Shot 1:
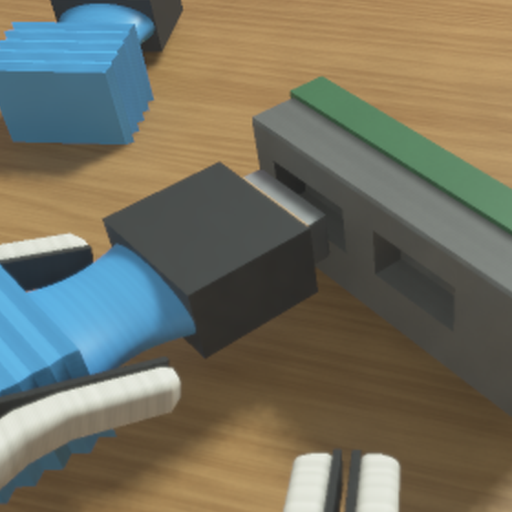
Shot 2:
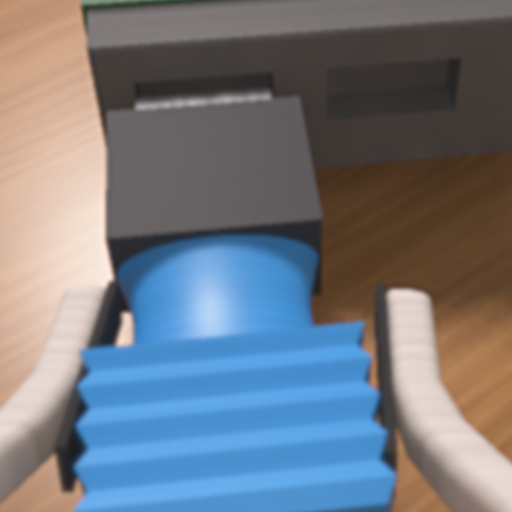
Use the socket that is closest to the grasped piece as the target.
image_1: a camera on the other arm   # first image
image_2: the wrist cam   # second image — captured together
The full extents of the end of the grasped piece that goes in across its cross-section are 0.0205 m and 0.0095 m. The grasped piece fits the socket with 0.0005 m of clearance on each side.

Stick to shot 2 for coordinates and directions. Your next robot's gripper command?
It's lined up and straight, so guide it straight in.
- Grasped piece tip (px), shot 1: (296, 211)
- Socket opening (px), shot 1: (309, 206)
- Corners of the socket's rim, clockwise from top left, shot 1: (273, 160), (342, 208), (346, 253), (280, 204)
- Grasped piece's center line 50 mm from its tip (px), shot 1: (66, 335)
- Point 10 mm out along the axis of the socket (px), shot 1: (268, 228)
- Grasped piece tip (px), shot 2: (205, 115)
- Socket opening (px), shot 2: (206, 104)
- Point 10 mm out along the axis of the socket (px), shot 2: (210, 145)
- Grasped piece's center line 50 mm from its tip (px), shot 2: (227, 372)
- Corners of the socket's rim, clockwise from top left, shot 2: (134, 82), (272, 72), (274, 124), (142, 135)
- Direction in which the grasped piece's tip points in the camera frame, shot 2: [-0.12, -0.72, 0.68]
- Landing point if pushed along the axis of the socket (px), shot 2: (204, 103)
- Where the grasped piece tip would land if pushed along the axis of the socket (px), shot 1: (308, 204)
